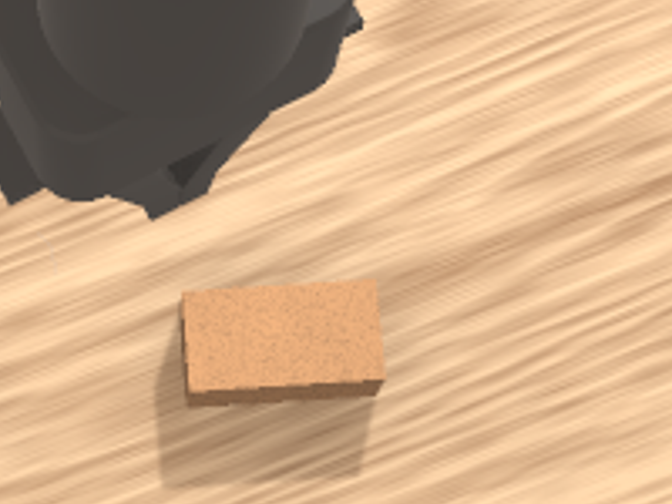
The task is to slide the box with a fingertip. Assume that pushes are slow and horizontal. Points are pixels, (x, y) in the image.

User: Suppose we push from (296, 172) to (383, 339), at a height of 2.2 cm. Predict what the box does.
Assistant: It slides, and turns clockwise by about 40° (seen from above).
